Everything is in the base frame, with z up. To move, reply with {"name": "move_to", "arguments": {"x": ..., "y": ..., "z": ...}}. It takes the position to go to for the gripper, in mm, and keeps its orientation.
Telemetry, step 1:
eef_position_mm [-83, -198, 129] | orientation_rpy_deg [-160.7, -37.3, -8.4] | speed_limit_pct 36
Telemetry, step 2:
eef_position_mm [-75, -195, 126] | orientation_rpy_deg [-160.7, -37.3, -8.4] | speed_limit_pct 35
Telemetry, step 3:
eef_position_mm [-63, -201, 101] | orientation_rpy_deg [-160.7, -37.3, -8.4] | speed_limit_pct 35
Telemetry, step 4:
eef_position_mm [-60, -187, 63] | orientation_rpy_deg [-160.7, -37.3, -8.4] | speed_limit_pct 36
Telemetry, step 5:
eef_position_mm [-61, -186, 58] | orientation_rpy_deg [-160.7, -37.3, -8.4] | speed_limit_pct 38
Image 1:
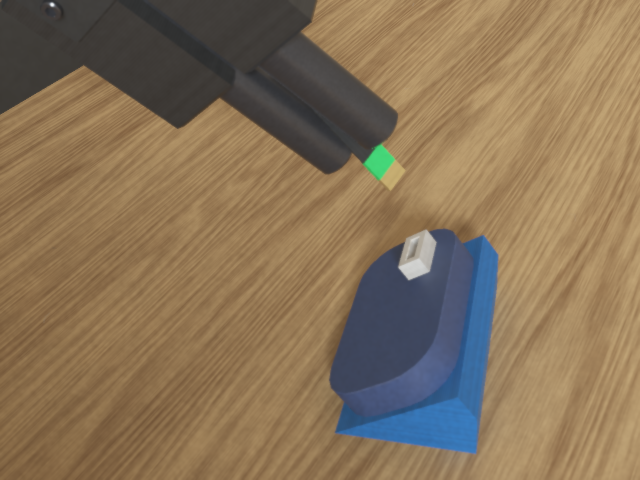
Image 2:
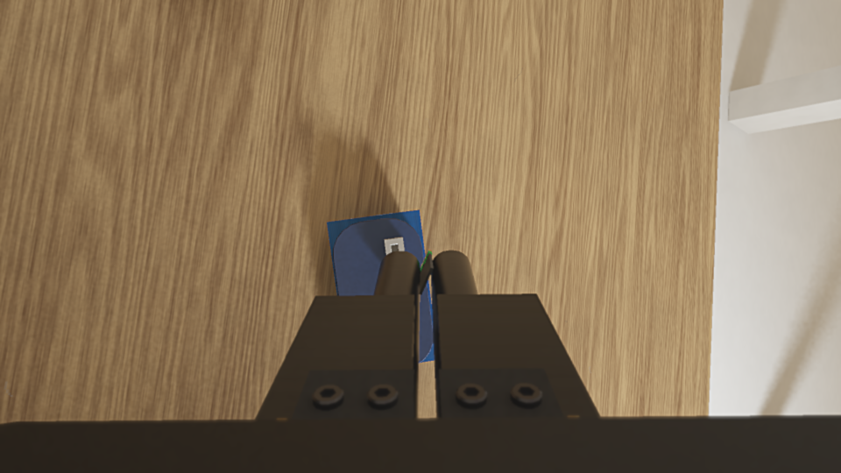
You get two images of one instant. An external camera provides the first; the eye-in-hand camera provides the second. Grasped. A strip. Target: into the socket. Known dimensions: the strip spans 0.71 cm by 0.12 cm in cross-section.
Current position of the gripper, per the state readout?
[-61, -186, 58]

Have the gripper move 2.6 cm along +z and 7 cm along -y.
{"name": "move_to", "arguments": {"x": -61, "y": -256, "z": 84}}
